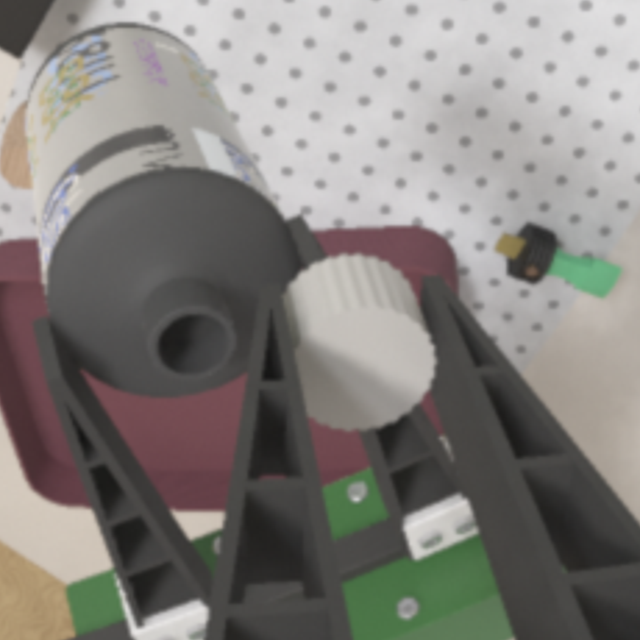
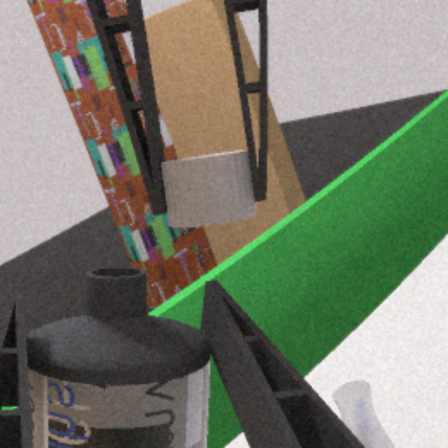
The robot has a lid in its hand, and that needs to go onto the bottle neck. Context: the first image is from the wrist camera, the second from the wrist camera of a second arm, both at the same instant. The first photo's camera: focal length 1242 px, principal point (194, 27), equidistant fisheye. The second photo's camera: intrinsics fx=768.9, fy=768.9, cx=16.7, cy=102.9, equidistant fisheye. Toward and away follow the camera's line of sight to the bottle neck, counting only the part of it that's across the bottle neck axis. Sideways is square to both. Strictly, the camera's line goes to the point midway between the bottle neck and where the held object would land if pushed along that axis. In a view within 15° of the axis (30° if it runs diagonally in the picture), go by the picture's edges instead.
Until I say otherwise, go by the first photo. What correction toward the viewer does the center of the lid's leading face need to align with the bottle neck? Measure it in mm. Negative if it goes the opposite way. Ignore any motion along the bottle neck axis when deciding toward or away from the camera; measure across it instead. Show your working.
The first photo: leading end at (346, 315), bottle neck at (193, 344)
The second photo: leading end at (212, 219), bottle neck at (116, 272)
Let g be the gap along the axis, d the offset away from the first photo's camera, and s the offset to the right in the first photo
s ≈ 22.9 mm
In the first photo it looks 2.8 mm out along the axis: 0.56 g + 0.83 d - 0.09 s = 2.8
In the second photo it looks 11.7 mm out along the axis: 0.98 g - 0.19 d + 0.03 s = 11.7
Solving: g = 10.9 mm, d = -1.5 mm
=> -1.5

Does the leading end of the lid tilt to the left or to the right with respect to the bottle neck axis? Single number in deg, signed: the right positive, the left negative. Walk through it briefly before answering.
Leading end at (346, 315)
10 mm back along its center line: (357, 352)
If it were straight, that would be at (366, 351)
The difference has a component of 8.6 px to the left
At about 7.18 px/mm, that's 8.6 / 7.18 = 1.2 mm
Its back end leans asin(1.2 / 10) = 7° that way, so its leading end points to the right
=> +7

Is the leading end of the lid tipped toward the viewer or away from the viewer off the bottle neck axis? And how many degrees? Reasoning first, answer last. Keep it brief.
Leading end at (346, 315)
10 mm back along its center line: (357, 352)
If it were straight, that would be at (366, 351)
The difference has a component of 2.8 px toward the viewer
At about 5.67 px/mm, that's 2.8 / 5.67 = 0.5 mm
Its back end leans asin(0.5 / 10) = 3° that way, so its leading end points away from the viewer
=> 3° away

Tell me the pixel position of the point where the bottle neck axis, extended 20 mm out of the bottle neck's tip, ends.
(216, 419)

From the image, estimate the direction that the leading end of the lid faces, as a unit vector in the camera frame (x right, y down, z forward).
[-0.04, -0.30, 0.95]

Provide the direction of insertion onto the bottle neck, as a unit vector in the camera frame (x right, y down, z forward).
[-0.17, -0.31, 0.94]

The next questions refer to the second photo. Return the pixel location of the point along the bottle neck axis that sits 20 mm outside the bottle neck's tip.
(116, 183)

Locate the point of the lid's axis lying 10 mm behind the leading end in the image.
(207, 176)

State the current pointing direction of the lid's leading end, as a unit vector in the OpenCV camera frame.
[0.14, 0.99, -0.08]

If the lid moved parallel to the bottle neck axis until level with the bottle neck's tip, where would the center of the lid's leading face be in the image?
(212, 266)

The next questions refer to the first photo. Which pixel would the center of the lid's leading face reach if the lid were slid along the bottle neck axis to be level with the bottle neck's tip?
(327, 279)
